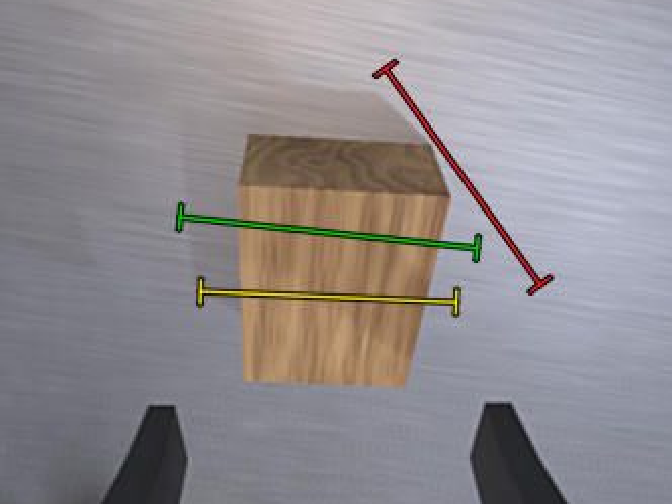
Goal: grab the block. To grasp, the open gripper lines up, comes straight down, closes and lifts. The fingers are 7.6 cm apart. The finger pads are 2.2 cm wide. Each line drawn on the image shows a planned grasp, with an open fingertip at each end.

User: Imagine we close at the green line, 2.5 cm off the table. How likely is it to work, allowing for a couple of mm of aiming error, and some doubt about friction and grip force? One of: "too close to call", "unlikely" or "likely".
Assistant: likely
